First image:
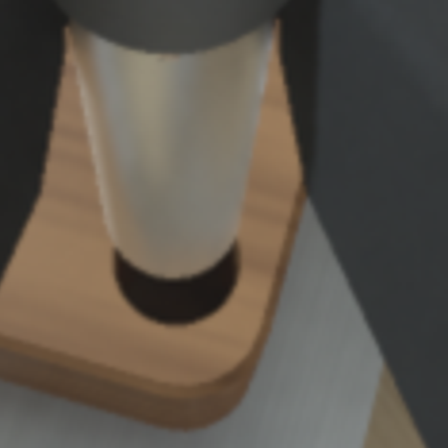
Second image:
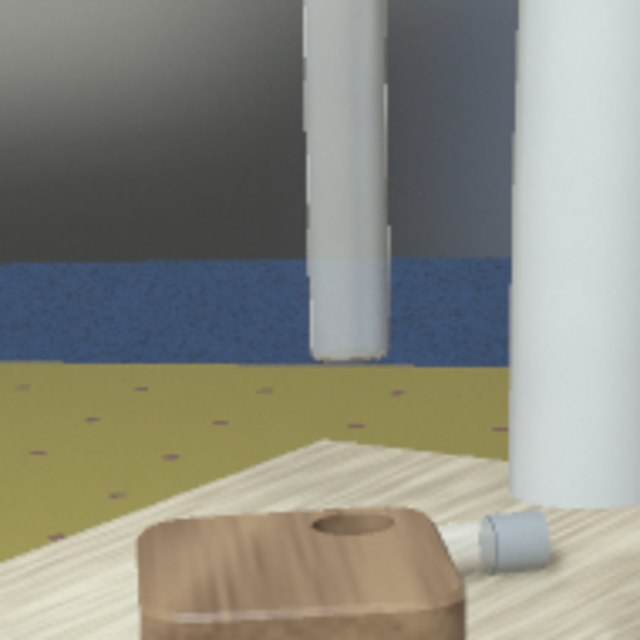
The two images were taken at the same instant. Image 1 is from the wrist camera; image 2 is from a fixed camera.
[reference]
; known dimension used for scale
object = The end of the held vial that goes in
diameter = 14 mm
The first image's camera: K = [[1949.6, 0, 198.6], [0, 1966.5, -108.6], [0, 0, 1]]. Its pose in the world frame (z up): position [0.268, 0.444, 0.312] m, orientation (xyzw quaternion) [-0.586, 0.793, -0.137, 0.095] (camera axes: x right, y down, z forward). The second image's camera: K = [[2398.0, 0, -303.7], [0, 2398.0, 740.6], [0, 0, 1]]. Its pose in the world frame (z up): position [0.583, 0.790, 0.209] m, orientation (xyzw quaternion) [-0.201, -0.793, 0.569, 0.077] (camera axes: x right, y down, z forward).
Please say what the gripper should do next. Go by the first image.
It's lined up and straight, so push it straight in.
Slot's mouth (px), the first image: (176, 260)
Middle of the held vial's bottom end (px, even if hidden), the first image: (173, 209)
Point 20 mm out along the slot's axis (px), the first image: (176, 232)
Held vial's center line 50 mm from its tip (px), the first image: (172, 94)
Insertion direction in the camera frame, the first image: [-0.01, 0.33, 0.94]
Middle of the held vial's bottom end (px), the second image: (350, 355)
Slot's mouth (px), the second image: (353, 524)
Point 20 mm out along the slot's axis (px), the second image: (351, 420)
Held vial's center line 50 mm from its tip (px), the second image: (345, 75)
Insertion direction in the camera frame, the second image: [0.11, 0.93, 0.34]
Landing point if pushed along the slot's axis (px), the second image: (352, 524)
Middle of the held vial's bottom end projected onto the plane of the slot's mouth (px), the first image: (173, 258)
